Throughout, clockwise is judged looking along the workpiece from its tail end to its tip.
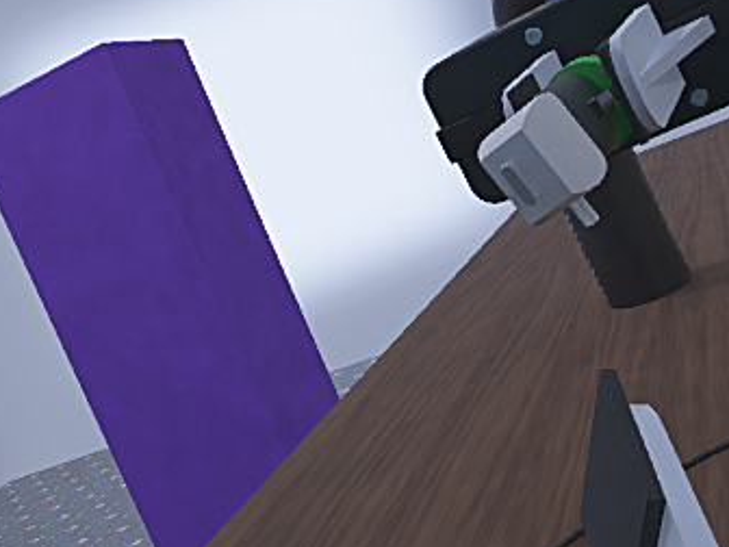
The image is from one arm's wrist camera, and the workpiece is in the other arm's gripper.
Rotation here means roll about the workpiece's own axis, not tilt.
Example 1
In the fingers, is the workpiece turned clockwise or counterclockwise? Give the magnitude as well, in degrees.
13° clockwise
